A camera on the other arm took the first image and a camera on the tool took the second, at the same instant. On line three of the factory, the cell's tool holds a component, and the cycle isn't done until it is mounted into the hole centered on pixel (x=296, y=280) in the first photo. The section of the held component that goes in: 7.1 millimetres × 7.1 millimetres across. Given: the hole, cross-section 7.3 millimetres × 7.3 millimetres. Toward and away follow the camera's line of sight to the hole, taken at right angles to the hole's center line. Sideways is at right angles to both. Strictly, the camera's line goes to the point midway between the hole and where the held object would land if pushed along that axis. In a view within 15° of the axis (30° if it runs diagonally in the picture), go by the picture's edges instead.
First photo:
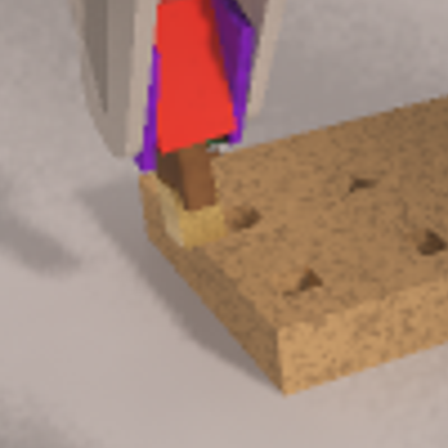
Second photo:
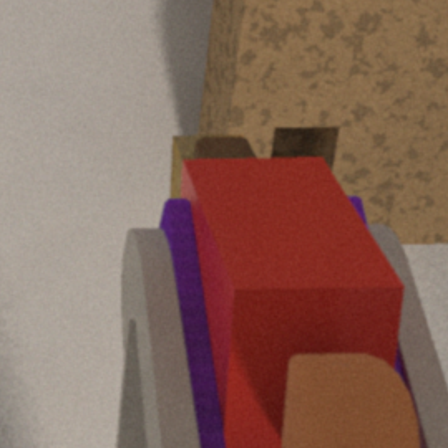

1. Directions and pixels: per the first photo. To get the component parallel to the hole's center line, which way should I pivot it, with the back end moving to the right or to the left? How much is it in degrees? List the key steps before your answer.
Tip at [197, 236]
30 mm back along its center line: [159, 56]
If it were straight, that would be at [173, 60]
The difference has a component of 13.2 px to the left
At about 6.89 px/mm, that's 13.2 / 6.89 = 1.9 mm
Its back end leans asin(1.9 / 30) = 4° that way, so its tip points to the right
Answer: 4° right

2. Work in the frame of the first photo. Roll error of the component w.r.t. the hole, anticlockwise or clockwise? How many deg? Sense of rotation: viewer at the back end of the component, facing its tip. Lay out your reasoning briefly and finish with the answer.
Across its tip, its midline runs from [176, 243] to [217, 229]
Matched to the hole, that would run from [175, 242] to [218, 229]
So it's rolled about 2° anticlockwise
Answer: 2° anticlockwise

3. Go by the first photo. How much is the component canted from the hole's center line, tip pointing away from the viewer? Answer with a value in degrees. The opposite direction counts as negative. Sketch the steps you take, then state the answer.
If it were straight, the component would be seen about 61° from end-on
It's seen about 65° from end-on
Its back end leans 65 - 61 = 4° away from the viewer, so its tip points toward the viewer
Answer: -4
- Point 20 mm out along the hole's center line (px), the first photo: [284, 170]
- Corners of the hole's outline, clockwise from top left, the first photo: [266, 276], [307, 264], [326, 284], [284, 296]
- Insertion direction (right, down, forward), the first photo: [0.00, 0.83, 0.56]
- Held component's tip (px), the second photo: [204, 164]
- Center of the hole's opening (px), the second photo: [302, 155]
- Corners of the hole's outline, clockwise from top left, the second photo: [274, 127], [339, 126], [330, 183], [266, 183]
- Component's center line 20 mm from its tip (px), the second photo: [246, 262]
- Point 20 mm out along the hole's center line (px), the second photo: [360, 257]
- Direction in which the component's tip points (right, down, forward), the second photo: [0.00, -0.36, 0.93]
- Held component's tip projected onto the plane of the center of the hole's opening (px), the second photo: [185, 118]
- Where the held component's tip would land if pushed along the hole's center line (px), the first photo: [204, 290]
